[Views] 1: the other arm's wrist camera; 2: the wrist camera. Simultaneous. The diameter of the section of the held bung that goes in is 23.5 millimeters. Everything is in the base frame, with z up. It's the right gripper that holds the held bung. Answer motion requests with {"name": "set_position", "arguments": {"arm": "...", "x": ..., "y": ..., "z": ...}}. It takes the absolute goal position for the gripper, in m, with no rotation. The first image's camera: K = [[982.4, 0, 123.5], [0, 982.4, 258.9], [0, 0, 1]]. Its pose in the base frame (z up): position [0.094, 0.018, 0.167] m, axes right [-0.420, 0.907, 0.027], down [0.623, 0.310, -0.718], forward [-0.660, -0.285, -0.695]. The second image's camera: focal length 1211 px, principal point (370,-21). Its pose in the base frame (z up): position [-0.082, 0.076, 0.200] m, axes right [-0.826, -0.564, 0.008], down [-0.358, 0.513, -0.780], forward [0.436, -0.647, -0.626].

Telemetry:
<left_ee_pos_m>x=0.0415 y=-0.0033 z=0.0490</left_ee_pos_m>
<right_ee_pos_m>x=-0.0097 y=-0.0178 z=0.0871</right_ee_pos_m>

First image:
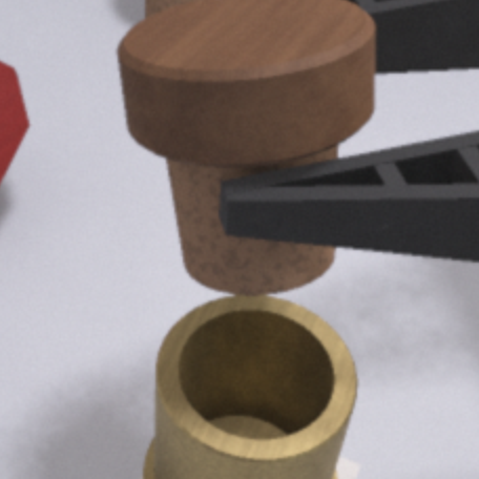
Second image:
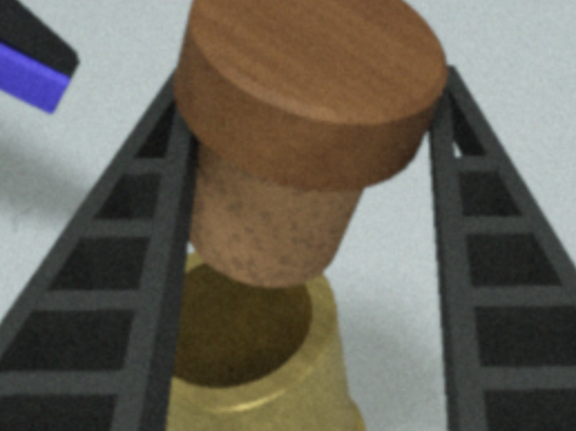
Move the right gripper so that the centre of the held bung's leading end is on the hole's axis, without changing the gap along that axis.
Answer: {"name": "set_position", "arguments": {"arm": "right", "x": -0.0035, "y": -0.0142, "z": 0.0865}}
